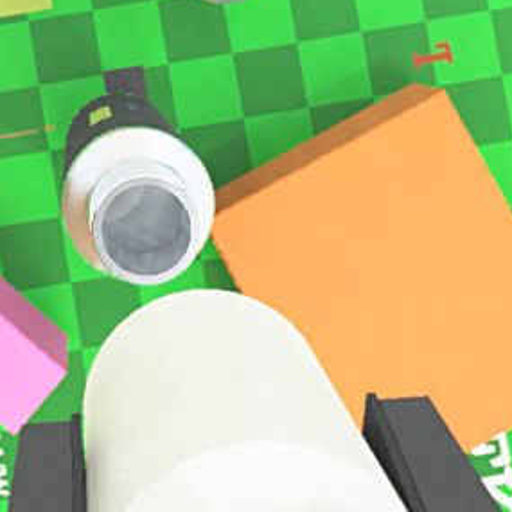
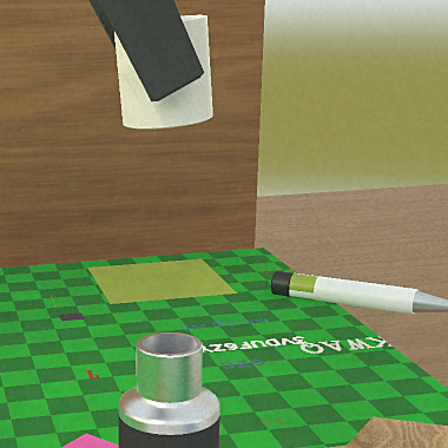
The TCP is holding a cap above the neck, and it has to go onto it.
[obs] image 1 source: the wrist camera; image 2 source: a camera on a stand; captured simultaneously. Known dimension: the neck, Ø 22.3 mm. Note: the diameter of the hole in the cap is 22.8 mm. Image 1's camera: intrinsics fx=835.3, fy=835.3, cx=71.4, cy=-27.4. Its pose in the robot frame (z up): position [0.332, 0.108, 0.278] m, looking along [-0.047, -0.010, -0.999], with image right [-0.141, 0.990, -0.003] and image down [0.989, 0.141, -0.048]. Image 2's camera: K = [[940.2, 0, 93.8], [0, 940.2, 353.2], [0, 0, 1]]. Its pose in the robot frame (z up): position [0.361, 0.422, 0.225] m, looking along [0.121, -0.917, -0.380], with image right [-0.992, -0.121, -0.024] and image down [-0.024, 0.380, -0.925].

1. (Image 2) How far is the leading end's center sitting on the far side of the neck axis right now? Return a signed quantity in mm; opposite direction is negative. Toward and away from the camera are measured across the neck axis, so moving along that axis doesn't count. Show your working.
Image 2: leading end at (167, 120), neck at (169, 343)
Image 1: leading end at (204, 407), neck at (146, 230)
Let g be the gap along the axis, d the offset away from image 2's camera, and s the offset to the right in image 2
s ≈ -1.0 mm
In image 2 it looks 68.2 mm out along the axis: 0.93 g + 0.37 d = 68.2
In image 1 it looks -0.1 mm across the axis (right is positive): -0.91 d + 0.4 s = -0.1
Solving: g = 73.5 mm, d = -0.3 mm
So: -0.3
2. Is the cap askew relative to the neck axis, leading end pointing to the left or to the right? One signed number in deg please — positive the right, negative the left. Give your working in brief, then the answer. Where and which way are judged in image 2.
Leading end at (167, 120)
10 mm back along its center line: (165, 86)
If it were straight, that would be at (168, 86)
The difference has a component of 2.8 px to the left
At about 3.33 px/mm, that's 2.8 / 3.33 = 0.8 mm
Its rear end leans asin(0.8 / 10) = 5° that way, so its leading end points to the right
So: 5
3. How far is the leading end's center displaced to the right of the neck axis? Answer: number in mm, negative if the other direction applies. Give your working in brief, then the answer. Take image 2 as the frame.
Leading end at (167, 120), neck at (169, 343)
Gap along the axis ≈ 73.5 mm
Pushed straight on, it lands at (166, 343)
Its miss has a component of 2.9 px to the left
Scale that way ≈ 2.99 px/mm
Offset = 2.9 / 2.99 = 1.0 mm
So: -1.0
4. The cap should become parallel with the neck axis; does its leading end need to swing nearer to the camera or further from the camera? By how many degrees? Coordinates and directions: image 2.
Nearer, 1°
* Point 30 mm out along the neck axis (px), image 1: (162, 277)
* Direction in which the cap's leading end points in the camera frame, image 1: [0.00, -0.04, 1.00]
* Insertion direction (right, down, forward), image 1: [0.00, 0.05, 1.00]
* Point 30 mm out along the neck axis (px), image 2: (170, 257)
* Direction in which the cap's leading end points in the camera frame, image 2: [0.11, 0.92, 0.39]
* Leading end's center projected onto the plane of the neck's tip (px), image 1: (147, 235)
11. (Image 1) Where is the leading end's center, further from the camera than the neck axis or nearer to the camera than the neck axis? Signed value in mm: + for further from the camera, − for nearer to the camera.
1.0
